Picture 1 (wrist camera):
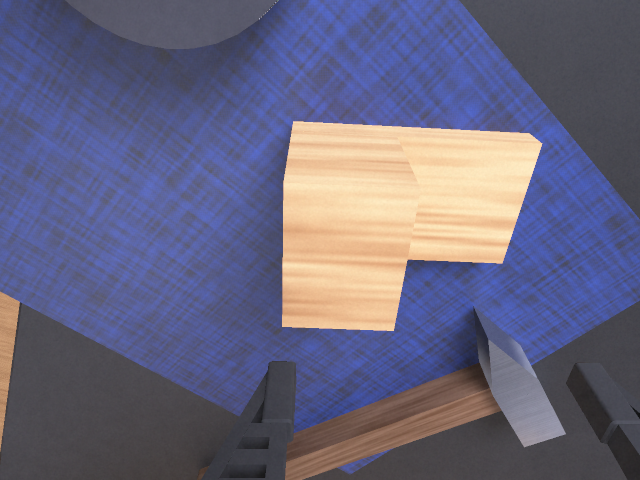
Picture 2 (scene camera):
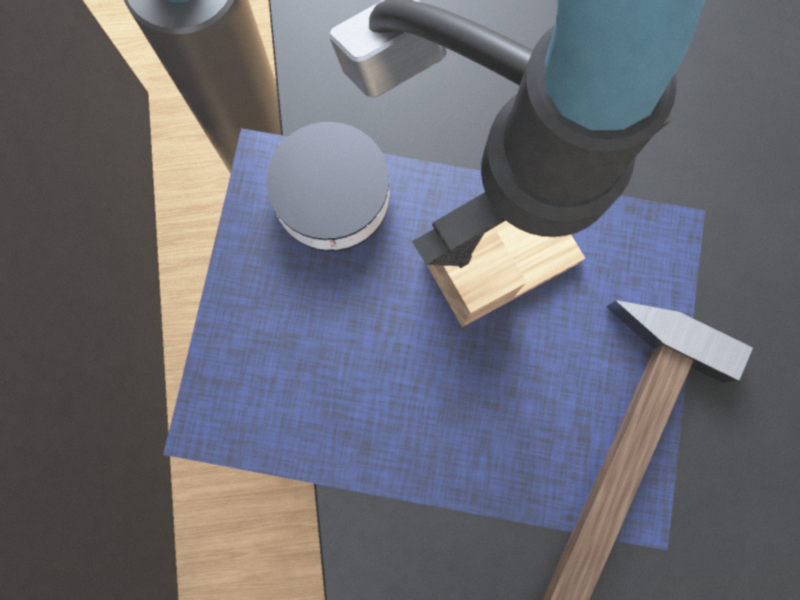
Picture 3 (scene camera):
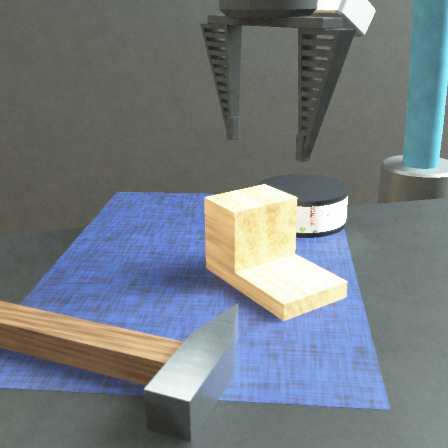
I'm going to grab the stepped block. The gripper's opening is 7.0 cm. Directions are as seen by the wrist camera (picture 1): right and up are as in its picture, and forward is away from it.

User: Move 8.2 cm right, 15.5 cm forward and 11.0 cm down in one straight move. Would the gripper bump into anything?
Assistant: No.

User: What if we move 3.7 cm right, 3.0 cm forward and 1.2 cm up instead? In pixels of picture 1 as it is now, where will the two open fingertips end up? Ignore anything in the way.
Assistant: (415, 308) and (631, 309)

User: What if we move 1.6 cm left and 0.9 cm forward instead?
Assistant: (238, 361) and (491, 363)

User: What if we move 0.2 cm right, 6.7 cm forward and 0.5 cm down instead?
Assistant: (310, 334) and (482, 335)

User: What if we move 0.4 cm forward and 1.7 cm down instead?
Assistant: (297, 430) and (559, 431)

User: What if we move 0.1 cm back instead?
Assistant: (295, 372) and (572, 373)

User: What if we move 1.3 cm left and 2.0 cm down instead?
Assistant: (244, 448) and (517, 449)

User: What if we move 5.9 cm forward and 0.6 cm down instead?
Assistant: (304, 341) and (483, 342)

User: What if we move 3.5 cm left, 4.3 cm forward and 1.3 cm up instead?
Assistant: (204, 296) and (401, 298)
